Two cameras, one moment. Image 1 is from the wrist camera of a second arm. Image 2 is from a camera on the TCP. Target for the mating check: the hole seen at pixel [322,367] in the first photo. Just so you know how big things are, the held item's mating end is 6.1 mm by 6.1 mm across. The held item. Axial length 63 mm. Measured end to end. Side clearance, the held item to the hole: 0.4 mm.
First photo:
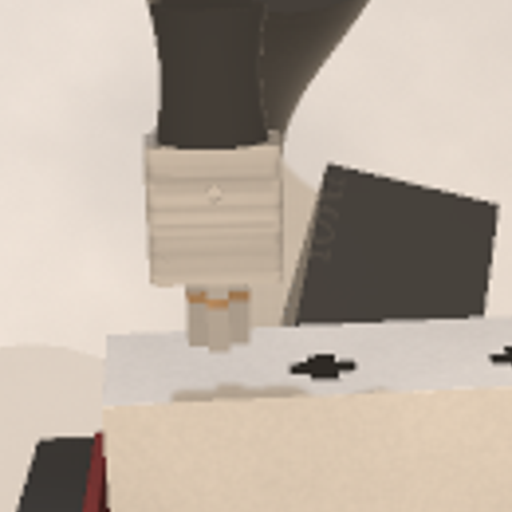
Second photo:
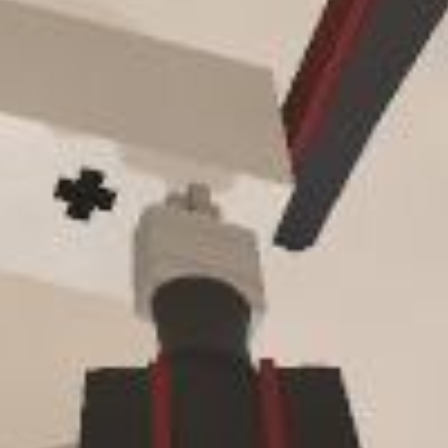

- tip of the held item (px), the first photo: (219, 341)
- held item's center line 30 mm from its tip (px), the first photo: (208, 32)
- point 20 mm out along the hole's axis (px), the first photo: (319, 176)
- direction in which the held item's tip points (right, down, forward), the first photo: [0.01, 0.91, 0.42]
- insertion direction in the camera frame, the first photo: [0.02, 0.91, 0.42]
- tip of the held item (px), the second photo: (190, 205)
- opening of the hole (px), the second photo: (85, 194)
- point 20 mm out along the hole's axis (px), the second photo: (87, 295)
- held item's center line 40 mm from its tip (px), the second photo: (211, 430)
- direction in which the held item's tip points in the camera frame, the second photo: [0.02, -0.61, 0.80]
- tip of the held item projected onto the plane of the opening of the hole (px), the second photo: (188, 180)
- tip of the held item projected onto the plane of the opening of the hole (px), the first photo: (221, 391)

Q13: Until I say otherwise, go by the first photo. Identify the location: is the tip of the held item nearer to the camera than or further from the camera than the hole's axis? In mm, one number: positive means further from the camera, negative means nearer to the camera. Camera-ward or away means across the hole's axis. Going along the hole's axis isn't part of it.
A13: -5.6

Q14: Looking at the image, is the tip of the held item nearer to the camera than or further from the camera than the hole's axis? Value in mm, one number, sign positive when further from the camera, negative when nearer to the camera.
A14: -5.6

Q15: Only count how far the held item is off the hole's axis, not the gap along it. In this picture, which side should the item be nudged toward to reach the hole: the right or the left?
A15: It should be nudged toward the right.

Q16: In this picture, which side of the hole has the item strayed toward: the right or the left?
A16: It has strayed toward the left.
